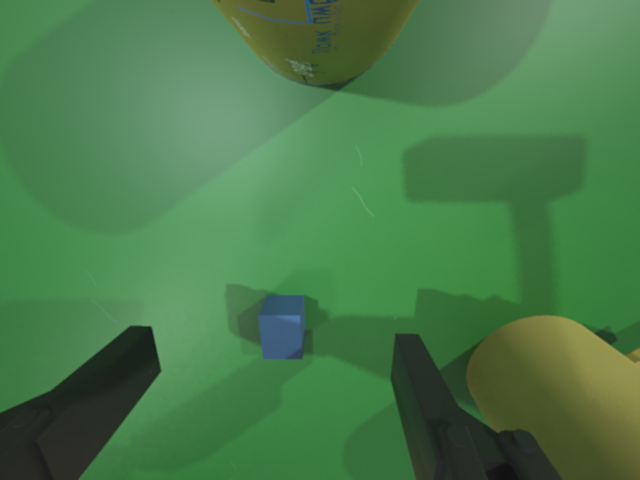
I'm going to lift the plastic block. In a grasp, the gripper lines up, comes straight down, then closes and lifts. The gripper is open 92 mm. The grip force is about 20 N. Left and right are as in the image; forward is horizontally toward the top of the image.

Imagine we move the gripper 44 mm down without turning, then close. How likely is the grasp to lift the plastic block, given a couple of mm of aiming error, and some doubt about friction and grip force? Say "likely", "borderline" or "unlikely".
likely
